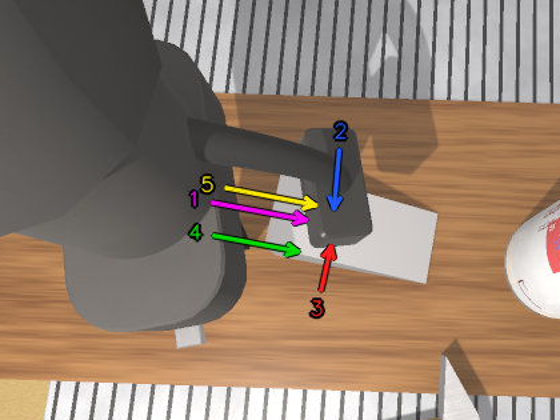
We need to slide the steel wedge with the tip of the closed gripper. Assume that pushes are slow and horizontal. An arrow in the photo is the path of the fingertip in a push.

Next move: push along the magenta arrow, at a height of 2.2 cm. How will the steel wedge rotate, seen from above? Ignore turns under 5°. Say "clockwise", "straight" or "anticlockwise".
straight

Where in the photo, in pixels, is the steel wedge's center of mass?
(334, 226)

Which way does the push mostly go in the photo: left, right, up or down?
right
